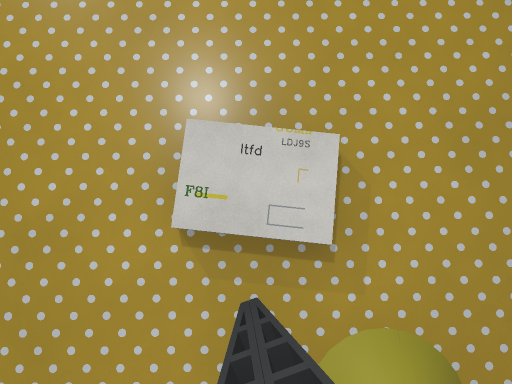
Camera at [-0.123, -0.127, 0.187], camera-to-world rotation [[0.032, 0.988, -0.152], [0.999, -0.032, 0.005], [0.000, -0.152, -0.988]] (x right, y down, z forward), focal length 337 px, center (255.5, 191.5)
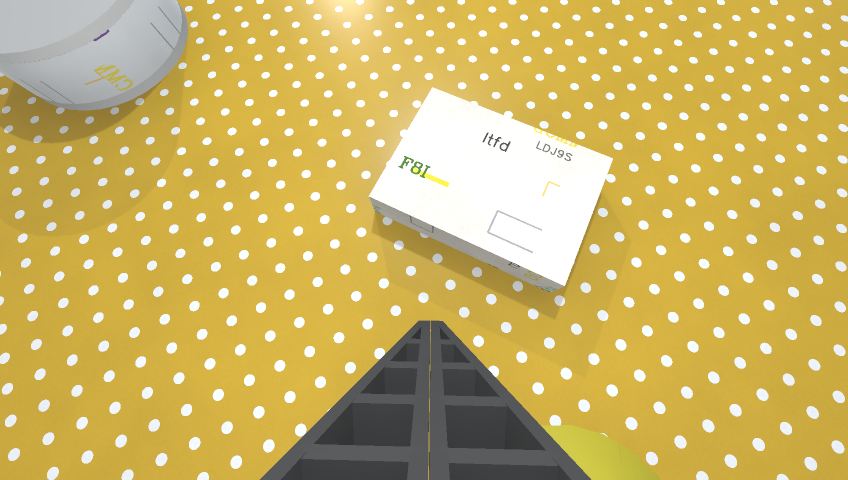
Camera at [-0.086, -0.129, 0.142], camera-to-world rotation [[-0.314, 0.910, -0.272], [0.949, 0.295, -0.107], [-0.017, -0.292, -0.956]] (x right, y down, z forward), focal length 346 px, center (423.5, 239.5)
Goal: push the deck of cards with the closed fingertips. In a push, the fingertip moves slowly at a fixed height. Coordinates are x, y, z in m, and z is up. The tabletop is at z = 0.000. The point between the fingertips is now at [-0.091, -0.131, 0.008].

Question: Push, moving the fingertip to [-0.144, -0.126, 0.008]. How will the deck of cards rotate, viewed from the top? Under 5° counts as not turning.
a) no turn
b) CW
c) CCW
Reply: a

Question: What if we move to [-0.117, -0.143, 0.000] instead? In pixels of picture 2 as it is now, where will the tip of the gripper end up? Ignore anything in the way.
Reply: [420, 262]
